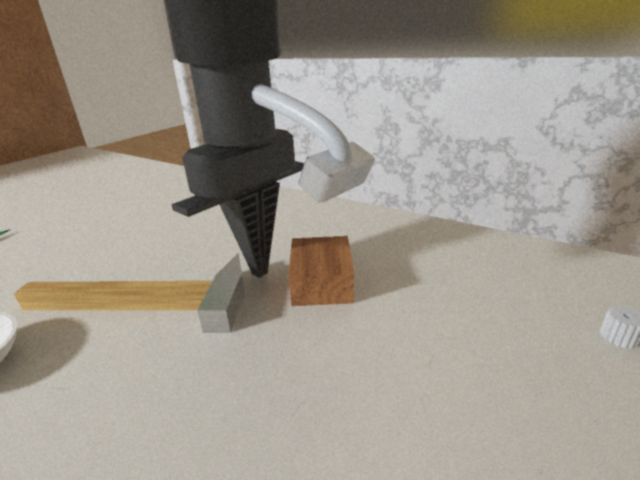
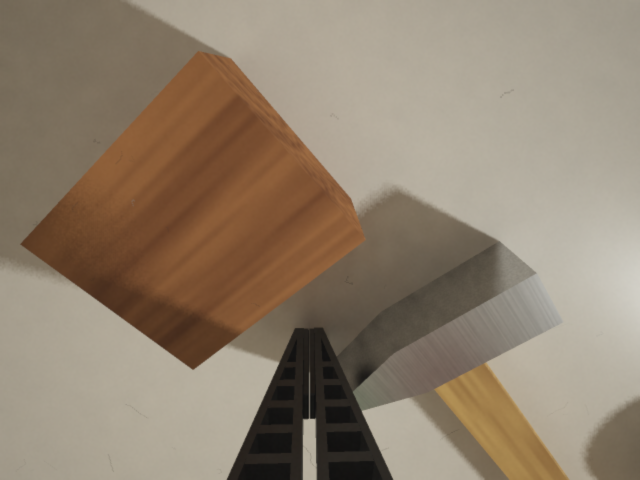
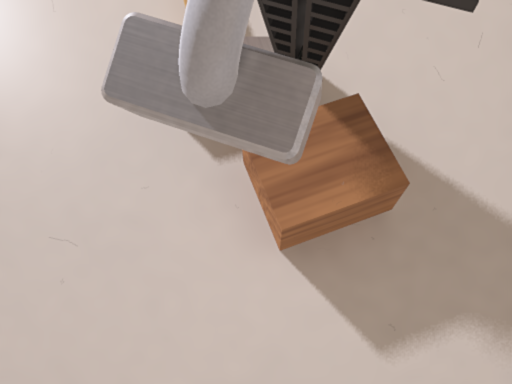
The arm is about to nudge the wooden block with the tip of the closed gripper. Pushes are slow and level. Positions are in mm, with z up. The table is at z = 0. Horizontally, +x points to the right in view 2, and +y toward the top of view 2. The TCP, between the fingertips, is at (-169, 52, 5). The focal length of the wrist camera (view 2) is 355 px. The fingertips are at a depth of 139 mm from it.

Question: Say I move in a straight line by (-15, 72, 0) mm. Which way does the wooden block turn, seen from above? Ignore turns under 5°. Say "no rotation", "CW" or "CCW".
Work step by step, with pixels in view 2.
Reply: The push goes from (309, 339) to (255, 153).
In view 2, it goes mostly up.
The center of mass is at (211, 217). Projected to the push's height, it's at (220, 204).
The push's line passes right of the center of mass.
Pushing up, right of the center of mass, turns it counterclockwise.
Answer: CCW
